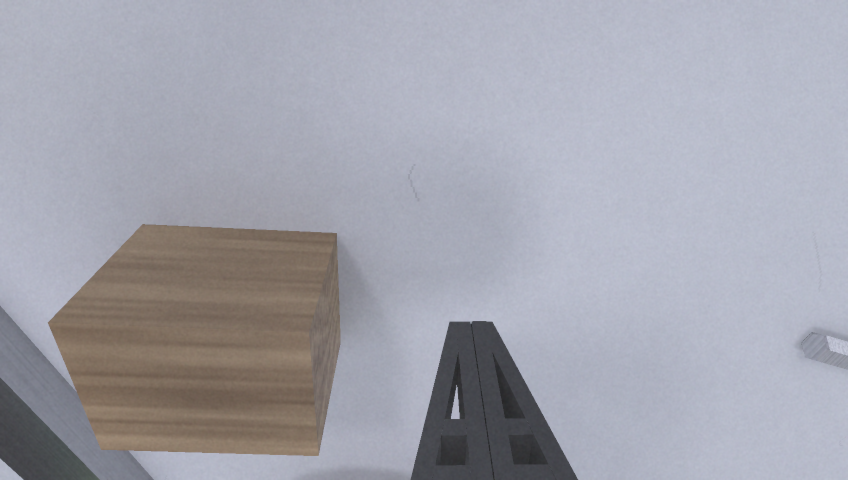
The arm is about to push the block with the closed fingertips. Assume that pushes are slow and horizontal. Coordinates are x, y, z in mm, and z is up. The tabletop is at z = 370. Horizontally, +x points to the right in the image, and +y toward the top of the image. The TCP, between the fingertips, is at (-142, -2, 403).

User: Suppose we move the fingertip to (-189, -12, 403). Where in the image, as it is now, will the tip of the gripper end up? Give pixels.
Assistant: (249, 371)

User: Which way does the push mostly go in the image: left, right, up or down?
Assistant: left

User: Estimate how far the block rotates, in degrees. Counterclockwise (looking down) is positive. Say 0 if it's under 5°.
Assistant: 0
